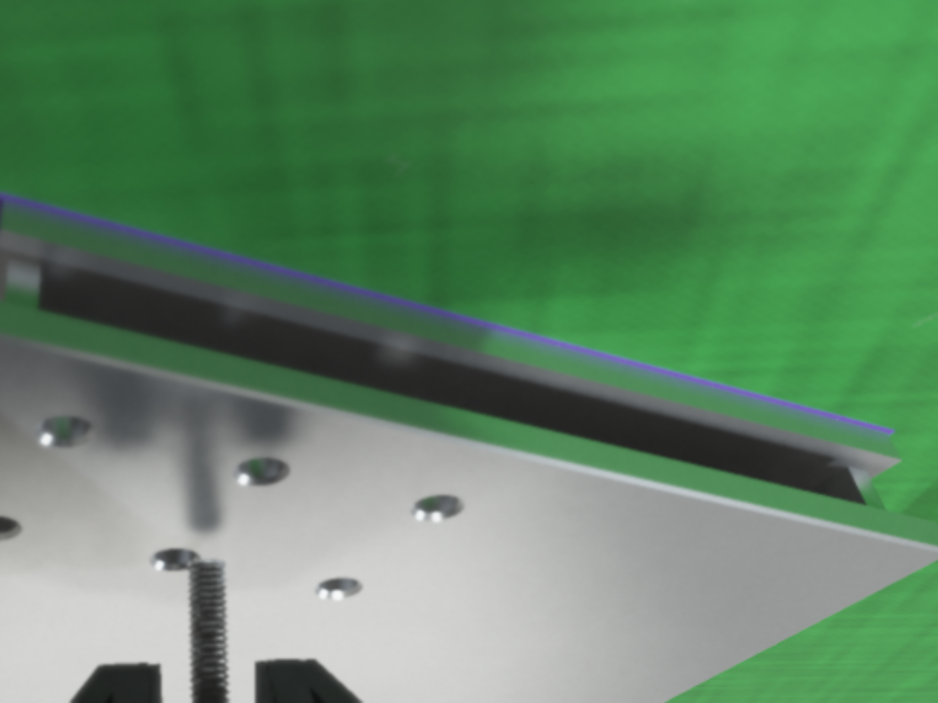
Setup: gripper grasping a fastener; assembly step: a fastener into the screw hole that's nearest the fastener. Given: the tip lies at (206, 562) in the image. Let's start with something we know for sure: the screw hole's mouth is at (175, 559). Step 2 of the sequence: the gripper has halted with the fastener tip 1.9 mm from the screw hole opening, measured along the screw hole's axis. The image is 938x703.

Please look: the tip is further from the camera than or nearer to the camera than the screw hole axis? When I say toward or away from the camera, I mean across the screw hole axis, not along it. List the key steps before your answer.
Tip at (206, 562), screw hole at (175, 559)
Gap along the axis ≈ 1.9 mm
Pushed straight in, it lands at (206, 543)
Its miss has a component of 15.0 px nearer to the camera
Scale that way ≈ 4.39 px/mm
Offset = 15.0 / 4.39 = 3.4 mm
=> Nearer
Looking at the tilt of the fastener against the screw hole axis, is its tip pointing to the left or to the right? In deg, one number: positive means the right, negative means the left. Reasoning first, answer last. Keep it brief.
Tip at (206, 562)
10 mm back along its center line: (209, 676)
If it were straight, that would be at (212, 670)
The difference has a component of 2.8 px to the left
At about 10.57 px/mm, that's 2.8 / 10.57 = 0.3 mm
Its back end leans asin(0.3 / 10) = 2° that way, so its tip points to the right
=> 2
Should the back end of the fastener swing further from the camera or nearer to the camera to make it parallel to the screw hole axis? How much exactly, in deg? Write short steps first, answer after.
If it were straight, the fastener would be seen about 66° from end-on
It's seen about 78° from end-on
Its back end leans 78 - 66 = 12° further from the camera, so its tip points nearer to the camera
=> Nearer, 12°
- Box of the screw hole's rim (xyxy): [154, 550, 196, 569]
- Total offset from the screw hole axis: 4.7 mm
